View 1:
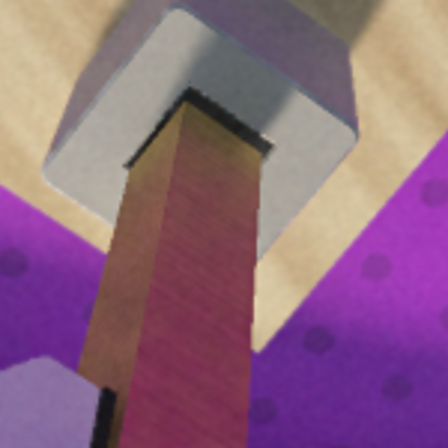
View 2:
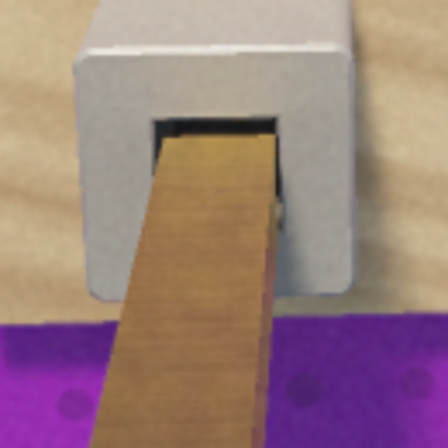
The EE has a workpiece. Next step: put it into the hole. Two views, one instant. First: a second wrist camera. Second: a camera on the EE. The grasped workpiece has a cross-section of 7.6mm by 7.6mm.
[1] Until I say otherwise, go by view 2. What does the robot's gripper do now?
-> It's lined up and straight, so push it straight in.
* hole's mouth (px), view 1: [200, 155]
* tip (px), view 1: [195, 162]
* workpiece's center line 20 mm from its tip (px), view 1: [176, 285]
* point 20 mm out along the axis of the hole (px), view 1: [182, 276]
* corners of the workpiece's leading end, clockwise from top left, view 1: [185, 100], [262, 153], [205, 222], [129, 170]
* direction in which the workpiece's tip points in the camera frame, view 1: [-0.06, -0.28, 0.96]
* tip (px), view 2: [221, 186]
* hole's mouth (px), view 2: [217, 177]
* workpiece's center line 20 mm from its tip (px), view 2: [200, 327]
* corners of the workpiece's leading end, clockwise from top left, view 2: [164, 137], [274, 134], [277, 235], [168, 238]
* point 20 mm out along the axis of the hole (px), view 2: [196, 314]
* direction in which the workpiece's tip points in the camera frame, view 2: [-0.07, -0.28, 0.96]
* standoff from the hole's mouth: 2 mm
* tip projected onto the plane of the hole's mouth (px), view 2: [222, 177]
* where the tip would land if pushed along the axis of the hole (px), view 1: [197, 153]
